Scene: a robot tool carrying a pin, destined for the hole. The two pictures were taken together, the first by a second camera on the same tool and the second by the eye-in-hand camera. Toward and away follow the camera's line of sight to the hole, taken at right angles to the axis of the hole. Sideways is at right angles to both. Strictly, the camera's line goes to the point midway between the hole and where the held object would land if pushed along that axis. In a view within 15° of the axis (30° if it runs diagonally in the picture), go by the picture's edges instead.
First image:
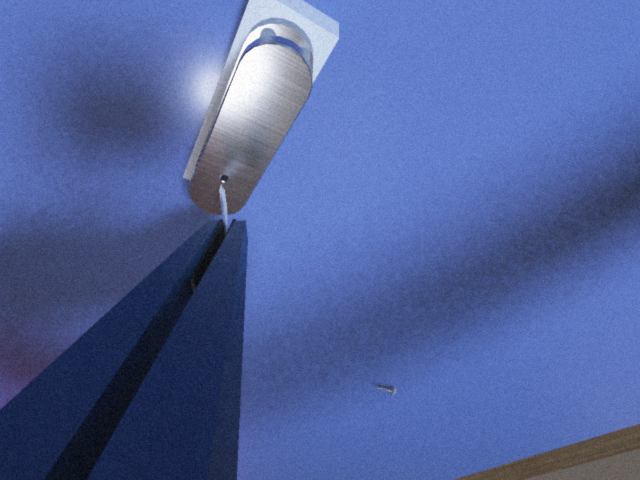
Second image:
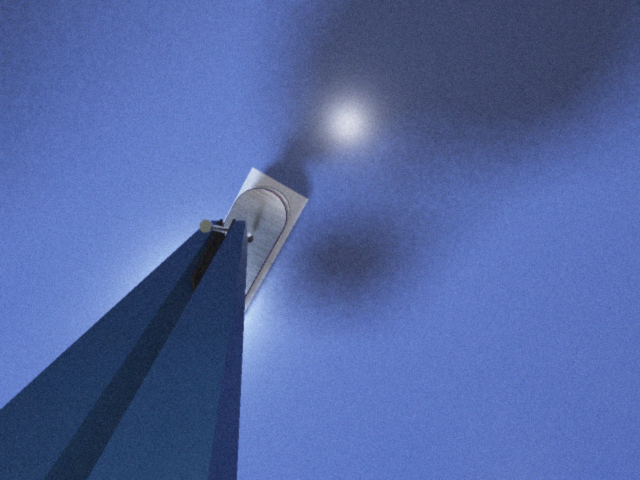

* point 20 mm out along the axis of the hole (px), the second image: (237,248)
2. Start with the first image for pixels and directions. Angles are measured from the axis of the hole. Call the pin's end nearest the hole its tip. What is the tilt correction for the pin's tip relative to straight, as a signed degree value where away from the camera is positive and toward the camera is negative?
+9°
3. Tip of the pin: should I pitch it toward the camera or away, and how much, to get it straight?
Away, 9°
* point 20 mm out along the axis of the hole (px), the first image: (214,218)
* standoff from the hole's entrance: 1.2 mm
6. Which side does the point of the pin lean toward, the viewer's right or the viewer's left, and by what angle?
The viewer's left, 17°
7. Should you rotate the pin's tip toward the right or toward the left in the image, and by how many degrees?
Toward the right, 17°
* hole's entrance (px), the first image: (224,178)
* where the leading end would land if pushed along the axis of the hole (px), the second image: (251,234)
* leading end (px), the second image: (251,235)
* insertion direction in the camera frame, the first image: [0.01, -0.78, 0.63]
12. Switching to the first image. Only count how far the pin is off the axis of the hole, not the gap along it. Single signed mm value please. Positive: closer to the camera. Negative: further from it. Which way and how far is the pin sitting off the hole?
-1.9
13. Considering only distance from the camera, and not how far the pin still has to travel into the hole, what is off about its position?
It is too far from the camera
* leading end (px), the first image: (221,184)
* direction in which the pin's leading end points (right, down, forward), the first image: [-0.21, -0.89, 0.40]
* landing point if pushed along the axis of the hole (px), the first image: (221,181)
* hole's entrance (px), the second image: (248,238)
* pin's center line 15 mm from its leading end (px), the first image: (225,219)
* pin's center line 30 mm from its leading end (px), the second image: (214,227)
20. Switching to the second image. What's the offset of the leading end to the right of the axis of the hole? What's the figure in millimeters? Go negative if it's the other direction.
1.3
